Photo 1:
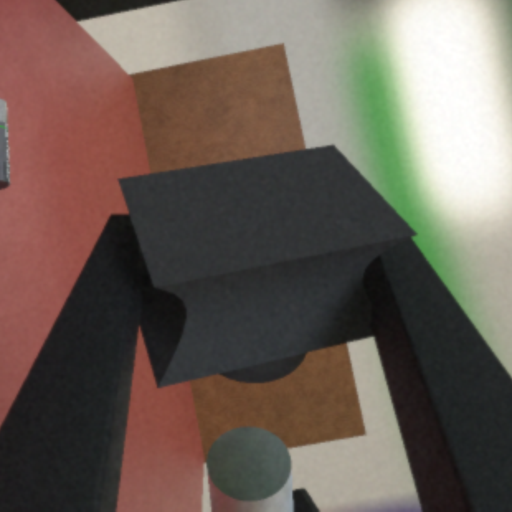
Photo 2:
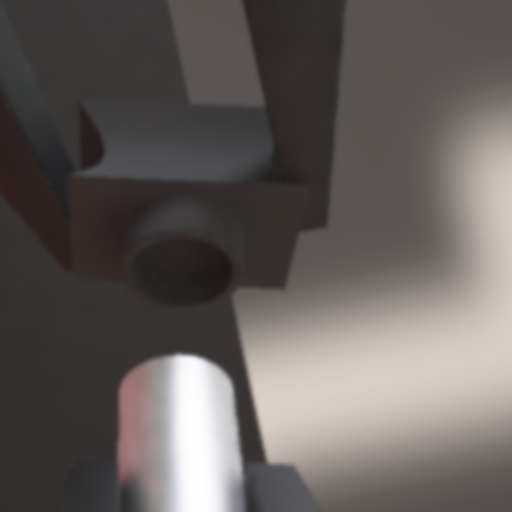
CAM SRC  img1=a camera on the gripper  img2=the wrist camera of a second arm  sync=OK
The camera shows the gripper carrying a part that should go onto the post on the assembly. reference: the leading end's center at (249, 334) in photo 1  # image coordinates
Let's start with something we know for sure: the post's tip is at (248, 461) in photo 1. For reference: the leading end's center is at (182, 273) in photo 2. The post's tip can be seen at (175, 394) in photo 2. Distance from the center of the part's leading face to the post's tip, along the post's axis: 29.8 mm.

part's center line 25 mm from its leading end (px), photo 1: (256, 228)
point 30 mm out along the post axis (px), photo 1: (240, 343)
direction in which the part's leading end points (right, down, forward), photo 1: [0.00, 0.88, 0.48]
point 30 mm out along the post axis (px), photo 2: (168, 264)
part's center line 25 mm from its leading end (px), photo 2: (184, 176)
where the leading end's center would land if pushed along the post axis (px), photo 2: (190, 402)
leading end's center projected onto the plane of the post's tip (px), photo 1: (256, 450)
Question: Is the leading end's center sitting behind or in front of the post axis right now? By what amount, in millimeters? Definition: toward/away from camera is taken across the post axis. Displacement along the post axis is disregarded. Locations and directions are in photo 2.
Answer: behind, 2.0 mm
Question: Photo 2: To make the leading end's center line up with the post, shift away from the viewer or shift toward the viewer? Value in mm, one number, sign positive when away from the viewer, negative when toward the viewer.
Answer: -2.0
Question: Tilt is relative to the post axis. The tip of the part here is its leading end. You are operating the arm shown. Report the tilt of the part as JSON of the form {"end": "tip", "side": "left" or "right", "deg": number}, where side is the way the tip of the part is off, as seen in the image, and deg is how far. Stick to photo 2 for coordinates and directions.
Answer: {"end": "tip", "side": "left", "deg": 4}
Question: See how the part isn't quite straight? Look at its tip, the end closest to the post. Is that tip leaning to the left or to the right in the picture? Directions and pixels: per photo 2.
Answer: Left
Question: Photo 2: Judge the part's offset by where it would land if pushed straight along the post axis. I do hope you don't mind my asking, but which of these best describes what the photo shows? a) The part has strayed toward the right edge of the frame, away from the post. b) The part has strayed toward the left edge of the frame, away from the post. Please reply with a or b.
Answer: a
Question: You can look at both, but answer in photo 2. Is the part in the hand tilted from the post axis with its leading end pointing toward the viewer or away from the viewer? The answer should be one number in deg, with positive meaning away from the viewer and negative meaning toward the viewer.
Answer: 7
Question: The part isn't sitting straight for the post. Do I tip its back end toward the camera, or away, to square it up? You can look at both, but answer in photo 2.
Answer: Away
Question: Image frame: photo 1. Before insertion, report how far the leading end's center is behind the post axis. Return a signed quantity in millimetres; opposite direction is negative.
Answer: 2.4
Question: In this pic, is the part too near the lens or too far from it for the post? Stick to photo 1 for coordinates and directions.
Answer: Too far
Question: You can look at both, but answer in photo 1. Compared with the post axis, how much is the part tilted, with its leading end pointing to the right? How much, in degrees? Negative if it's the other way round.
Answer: -5
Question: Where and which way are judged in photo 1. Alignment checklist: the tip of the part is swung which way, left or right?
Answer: left
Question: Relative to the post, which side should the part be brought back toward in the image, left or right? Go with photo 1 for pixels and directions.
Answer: Left
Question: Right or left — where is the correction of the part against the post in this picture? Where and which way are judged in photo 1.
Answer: Left
